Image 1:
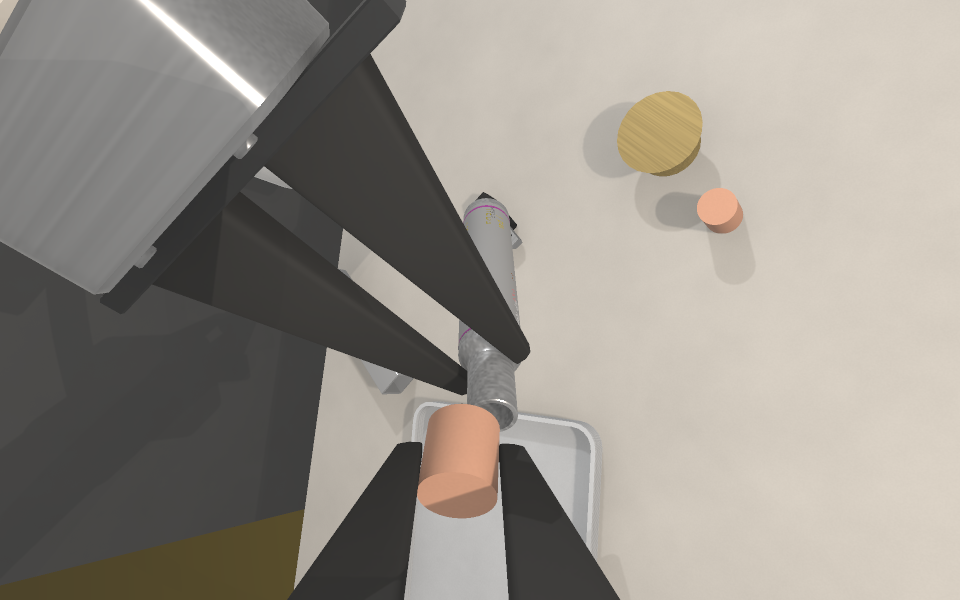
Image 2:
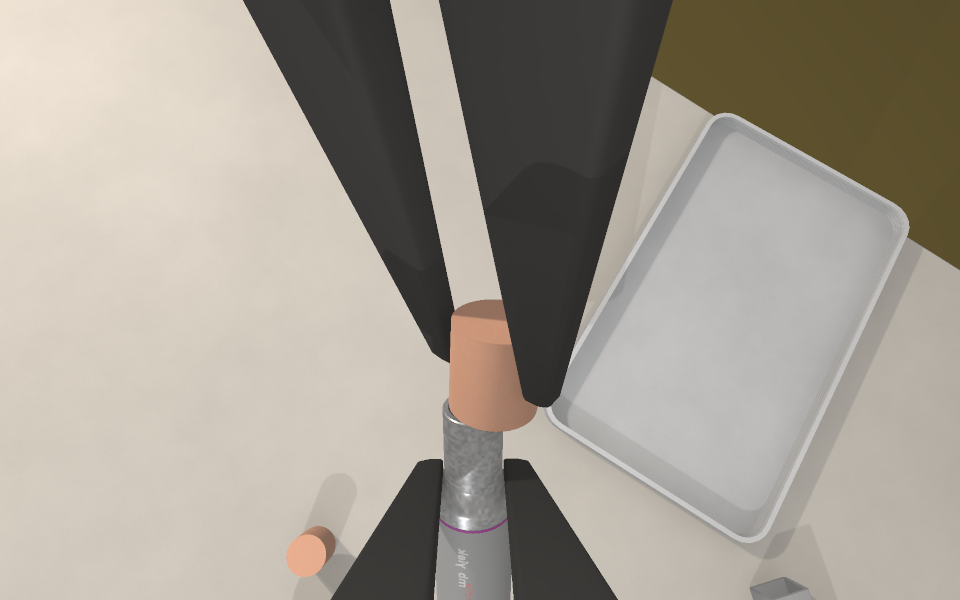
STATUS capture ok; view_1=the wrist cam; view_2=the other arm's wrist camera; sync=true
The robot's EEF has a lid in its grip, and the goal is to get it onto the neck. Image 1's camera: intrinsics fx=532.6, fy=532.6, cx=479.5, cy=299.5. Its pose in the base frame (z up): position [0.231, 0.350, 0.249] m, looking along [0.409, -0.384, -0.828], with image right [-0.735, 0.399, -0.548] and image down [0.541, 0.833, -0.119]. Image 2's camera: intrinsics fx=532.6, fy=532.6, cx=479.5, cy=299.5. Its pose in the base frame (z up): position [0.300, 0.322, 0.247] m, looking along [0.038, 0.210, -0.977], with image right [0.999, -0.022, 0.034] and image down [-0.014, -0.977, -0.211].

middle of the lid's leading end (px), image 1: [463, 427]
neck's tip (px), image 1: [492, 417]
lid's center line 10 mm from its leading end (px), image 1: [460, 460]
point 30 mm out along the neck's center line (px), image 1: [495, 524]
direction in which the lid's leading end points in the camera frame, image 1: [0.06, -0.61, 0.79]
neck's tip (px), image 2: [473, 406]
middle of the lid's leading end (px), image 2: [492, 403]
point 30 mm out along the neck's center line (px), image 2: [472, 279]
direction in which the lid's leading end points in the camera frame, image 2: [-0.05, 0.90, 0.43]
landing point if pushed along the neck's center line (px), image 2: [492, 424]
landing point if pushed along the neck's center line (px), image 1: [464, 411]

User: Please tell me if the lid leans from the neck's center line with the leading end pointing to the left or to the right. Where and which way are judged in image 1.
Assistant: right

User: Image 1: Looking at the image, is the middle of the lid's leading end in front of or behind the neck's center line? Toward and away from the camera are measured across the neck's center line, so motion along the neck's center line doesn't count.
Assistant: in front

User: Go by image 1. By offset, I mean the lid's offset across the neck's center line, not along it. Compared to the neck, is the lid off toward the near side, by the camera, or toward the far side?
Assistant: Toward the near side, 2 mm.
